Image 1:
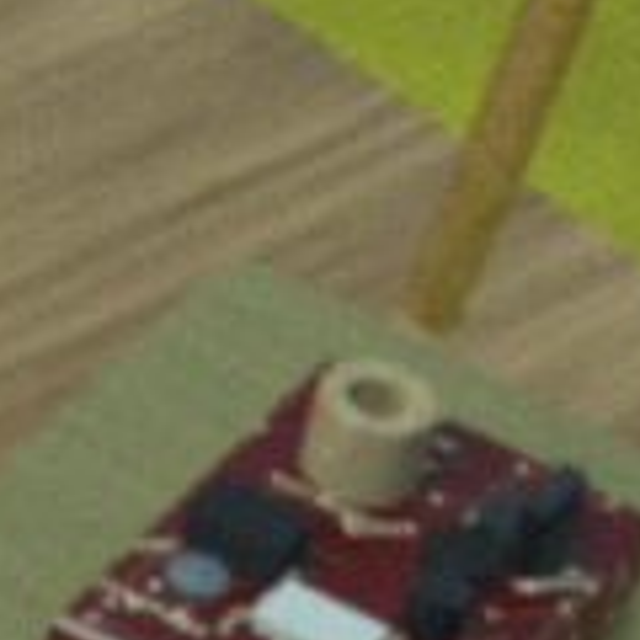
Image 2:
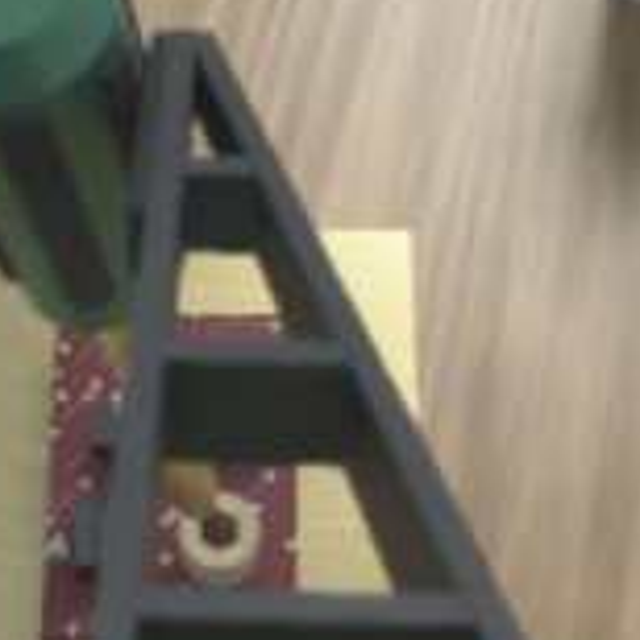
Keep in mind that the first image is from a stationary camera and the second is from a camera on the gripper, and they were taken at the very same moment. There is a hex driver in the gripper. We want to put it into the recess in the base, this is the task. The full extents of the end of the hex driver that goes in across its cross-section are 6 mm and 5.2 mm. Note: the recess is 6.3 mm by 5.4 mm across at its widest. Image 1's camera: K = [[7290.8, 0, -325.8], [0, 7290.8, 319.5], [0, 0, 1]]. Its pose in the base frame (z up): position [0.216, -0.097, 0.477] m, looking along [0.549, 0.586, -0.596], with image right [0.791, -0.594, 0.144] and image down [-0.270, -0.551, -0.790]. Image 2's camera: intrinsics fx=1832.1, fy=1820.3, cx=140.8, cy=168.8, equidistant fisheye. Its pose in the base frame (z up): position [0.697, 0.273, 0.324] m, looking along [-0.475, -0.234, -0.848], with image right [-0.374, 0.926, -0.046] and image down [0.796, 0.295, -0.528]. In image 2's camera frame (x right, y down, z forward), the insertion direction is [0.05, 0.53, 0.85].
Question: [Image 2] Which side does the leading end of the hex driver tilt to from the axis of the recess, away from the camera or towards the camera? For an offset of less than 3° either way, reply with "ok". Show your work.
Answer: Leading end at [198, 500]
50 mm back along its center line: [142, 359]
If it were straight, that would be at [189, 324]
The difference has a component of 32.4 px towards the camera
At about 8.68 px/mm, that's 32.4 / 8.68 = 3.7 mm
Its back end leans asin(3.7 / 50) = 4° that way, so its leading end points away from the camera
Answer: away
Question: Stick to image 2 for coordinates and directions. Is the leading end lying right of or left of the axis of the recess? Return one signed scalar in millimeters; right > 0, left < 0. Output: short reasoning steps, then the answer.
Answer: Leading end at [198, 500], recess at [219, 529]
Gap along the axis ≈ 10.6 mm
Pushed straight in, it lands at [199, 529]
Its miss has a component of 19.7 px left
Scale that way ≈ 7.56 px/mm
Offset = 19.7 / 7.56 = 2.6 mm
Answer: -2.6
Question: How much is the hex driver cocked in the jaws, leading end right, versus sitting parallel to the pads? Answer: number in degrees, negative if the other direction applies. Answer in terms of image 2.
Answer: 5
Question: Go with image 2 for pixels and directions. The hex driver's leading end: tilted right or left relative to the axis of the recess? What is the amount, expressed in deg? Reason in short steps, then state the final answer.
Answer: Leading end at [198, 500]
50 mm back along its center line: [142, 359]
If it were straight, that would be at [189, 324]
The difference has a component of 48.2 px left
At about 9.77 px/mm, that's 48.2 / 9.77 = 4.9 mm
Its back end leans asin(4.9 / 50) = 6° that way, so its leading end points right
Answer: right, 6°
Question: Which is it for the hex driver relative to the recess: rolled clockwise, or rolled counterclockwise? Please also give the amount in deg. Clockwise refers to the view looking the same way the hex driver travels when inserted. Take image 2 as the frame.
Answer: clockwise, 2°
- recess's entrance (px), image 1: [377, 397]
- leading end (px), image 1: [427, 315]
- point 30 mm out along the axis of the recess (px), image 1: [448, 124]
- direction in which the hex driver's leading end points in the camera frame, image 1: [-0.26, 0.78, 0.57]
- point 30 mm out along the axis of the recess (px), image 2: [217, 441]
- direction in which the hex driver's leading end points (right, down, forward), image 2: [0.14, 0.46, 0.88]
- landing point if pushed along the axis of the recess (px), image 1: [403, 410]
